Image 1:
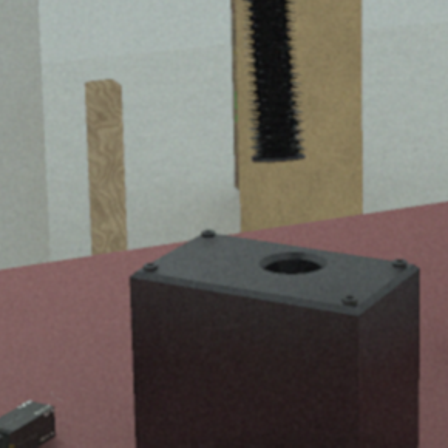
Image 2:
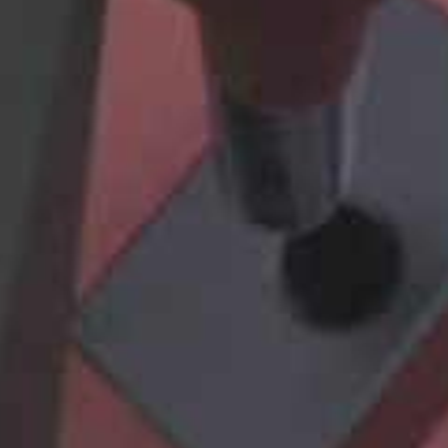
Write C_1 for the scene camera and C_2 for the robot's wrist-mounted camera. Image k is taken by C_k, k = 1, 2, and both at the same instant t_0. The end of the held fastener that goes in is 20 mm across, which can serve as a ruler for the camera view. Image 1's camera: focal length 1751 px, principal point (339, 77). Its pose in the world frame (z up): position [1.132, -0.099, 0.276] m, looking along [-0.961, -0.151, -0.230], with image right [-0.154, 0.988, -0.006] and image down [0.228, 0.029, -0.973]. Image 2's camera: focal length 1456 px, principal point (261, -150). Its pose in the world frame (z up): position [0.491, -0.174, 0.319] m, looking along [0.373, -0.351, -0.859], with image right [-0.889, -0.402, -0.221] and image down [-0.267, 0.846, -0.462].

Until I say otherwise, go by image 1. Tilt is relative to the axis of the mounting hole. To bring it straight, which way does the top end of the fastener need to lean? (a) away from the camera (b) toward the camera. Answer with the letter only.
b
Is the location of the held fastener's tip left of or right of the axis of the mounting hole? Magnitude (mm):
Left, 4.6 mm
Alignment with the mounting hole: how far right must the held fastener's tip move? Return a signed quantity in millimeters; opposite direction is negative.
4.6
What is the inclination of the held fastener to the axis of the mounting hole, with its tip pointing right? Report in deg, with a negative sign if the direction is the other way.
3
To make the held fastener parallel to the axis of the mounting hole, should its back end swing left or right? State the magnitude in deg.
Right, 3 degrees
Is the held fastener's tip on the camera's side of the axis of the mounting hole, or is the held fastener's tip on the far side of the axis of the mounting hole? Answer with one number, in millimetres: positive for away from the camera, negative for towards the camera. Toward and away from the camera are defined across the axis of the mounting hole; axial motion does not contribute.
-1.9
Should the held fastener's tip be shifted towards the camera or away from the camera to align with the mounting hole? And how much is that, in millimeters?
Away, 1.9 mm
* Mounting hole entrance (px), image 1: (293, 263)
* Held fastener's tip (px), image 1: (278, 160)
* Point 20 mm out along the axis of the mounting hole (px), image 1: (292, 208)
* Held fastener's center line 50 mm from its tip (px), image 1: (269, 16)
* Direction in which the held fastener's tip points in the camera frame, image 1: [0.06, 1.00, 0.03]
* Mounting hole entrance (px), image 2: (334, 260)
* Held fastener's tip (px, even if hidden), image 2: (283, 171)
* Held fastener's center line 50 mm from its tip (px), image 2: (282, 54)
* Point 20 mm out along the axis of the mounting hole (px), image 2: (312, 233)
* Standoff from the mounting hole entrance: 38.4 mm
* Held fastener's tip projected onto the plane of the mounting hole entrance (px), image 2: (329, 232)
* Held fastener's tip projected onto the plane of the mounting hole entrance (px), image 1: (280, 265)
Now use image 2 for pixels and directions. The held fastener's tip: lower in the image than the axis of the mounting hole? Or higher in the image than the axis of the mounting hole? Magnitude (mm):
Higher, 4.9 mm
